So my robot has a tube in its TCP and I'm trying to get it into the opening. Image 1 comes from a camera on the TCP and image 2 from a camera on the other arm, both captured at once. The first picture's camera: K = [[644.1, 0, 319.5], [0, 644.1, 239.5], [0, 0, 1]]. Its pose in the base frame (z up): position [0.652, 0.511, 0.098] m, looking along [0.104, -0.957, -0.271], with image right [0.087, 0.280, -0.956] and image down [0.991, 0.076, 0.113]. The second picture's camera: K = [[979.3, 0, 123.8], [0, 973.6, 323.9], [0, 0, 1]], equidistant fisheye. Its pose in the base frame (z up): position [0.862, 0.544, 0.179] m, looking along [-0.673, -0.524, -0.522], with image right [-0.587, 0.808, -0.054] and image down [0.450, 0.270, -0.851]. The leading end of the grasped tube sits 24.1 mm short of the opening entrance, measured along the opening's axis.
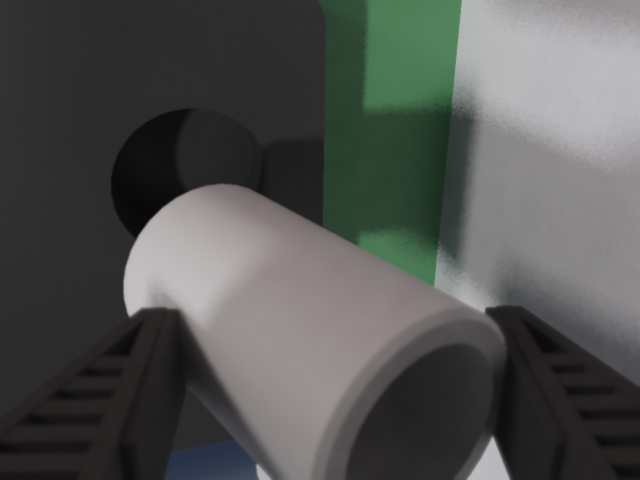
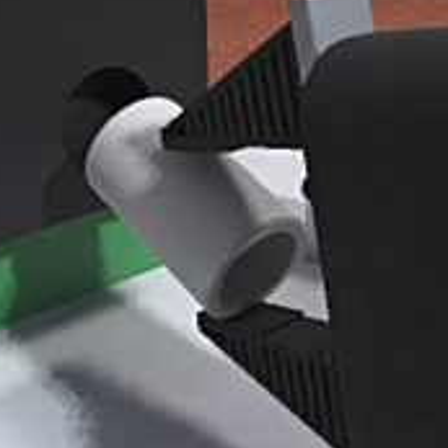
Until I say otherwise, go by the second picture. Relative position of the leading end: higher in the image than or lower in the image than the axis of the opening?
lower
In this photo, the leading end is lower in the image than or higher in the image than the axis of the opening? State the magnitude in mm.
lower, 3.7 mm
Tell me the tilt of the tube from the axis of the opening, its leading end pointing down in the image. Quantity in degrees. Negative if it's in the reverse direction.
-16
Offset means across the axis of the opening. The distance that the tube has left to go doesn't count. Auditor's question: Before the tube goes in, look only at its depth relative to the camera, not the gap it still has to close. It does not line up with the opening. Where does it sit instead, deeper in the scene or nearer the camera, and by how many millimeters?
Nearer the camera, 6.0 mm
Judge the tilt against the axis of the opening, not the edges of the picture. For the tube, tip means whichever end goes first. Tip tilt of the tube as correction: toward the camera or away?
As correction, the tip should be tilted 12° away from the camera.
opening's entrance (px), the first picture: (193, 187)
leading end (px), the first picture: (212, 271)
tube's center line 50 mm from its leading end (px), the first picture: (417, 430)
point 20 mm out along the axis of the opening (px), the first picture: (208, 225)
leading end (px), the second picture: (135, 147)
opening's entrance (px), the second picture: (107, 120)
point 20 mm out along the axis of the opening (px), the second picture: (148, 138)
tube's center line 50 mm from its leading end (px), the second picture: (255, 267)
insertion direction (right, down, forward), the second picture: [-0.56, -0.40, 0.72]
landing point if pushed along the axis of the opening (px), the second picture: (86, 125)
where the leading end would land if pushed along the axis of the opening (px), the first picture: (194, 219)
